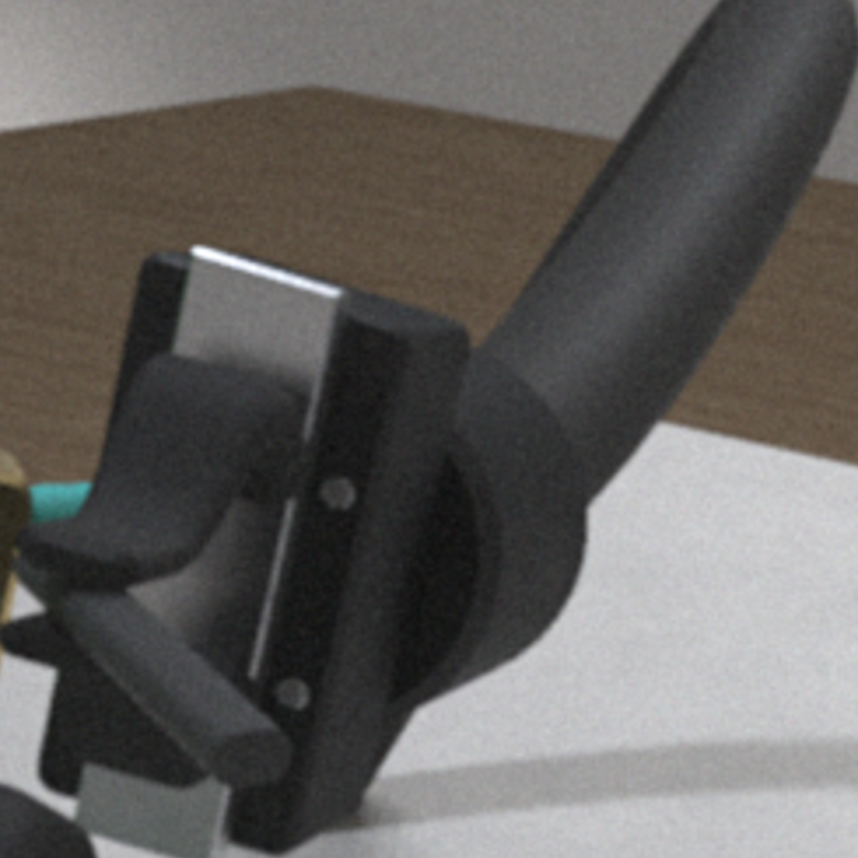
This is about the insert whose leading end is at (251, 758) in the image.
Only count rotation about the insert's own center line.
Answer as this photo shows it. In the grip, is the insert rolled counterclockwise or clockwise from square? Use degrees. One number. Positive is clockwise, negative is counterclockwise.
-18
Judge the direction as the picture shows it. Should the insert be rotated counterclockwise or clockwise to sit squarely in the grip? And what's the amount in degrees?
clockwise, 18°
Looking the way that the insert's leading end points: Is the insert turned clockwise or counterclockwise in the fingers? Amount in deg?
clockwise, 18°
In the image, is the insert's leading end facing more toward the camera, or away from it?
toward
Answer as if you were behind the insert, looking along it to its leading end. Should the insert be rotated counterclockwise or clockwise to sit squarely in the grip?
counterclockwise
